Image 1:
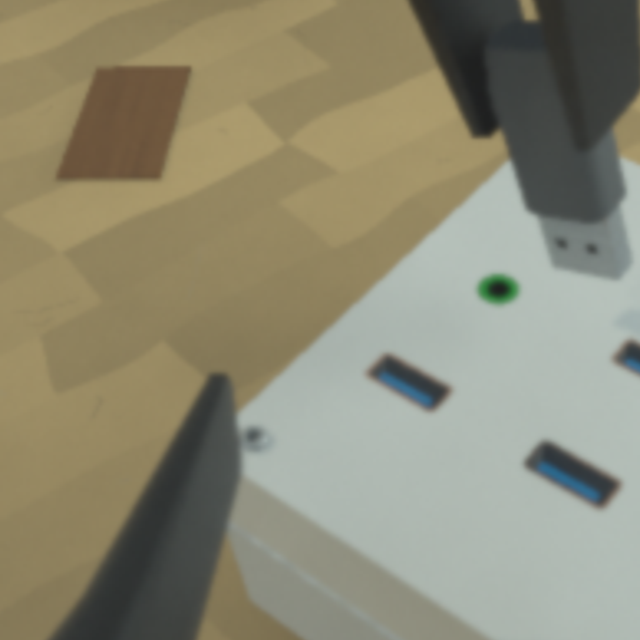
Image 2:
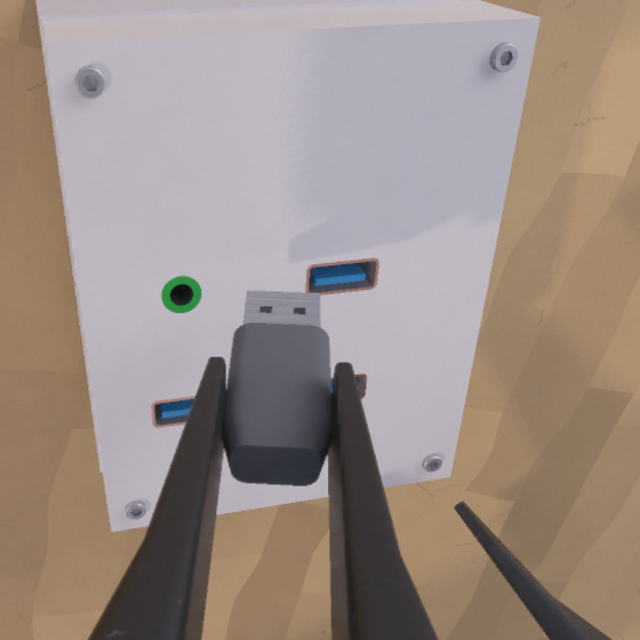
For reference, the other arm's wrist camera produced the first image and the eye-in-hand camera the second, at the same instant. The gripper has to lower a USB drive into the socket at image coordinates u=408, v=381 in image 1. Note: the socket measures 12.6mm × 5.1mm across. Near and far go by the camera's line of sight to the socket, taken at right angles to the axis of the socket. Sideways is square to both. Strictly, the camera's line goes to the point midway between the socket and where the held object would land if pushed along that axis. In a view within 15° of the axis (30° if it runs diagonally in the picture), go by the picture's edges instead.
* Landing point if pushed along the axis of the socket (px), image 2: (264, 273)
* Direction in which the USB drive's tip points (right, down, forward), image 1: [0.34, 0.64, 0.69]
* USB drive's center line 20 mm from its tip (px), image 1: (563, 155)
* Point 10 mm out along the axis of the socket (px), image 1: (406, 338)
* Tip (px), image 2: (283, 302)
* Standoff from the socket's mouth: 11.6 mm
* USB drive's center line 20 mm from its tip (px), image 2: (279, 377)
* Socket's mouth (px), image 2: (187, 410)
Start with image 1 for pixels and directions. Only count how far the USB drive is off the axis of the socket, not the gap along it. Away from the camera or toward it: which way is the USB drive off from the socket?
away
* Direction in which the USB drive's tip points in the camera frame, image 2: [0.08, -0.65, 0.76]
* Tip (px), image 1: (592, 265)
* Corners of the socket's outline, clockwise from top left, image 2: (154, 404), (219, 395), (219, 416), (155, 425)
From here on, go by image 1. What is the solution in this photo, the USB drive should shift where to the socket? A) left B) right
A
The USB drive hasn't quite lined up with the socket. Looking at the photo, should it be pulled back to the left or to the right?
It should be pulled back to the left.
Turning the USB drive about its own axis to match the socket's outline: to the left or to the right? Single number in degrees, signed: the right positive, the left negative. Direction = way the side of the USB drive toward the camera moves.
0
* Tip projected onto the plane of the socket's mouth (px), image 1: (584, 318)
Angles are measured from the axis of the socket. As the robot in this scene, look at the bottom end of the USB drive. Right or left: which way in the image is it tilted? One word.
right
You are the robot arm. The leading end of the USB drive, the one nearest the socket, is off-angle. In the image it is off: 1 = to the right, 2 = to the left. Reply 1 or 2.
1
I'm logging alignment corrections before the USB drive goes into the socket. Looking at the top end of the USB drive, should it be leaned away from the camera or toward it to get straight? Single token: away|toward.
toward
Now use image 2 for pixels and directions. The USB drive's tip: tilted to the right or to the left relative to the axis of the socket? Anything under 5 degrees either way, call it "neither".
Right
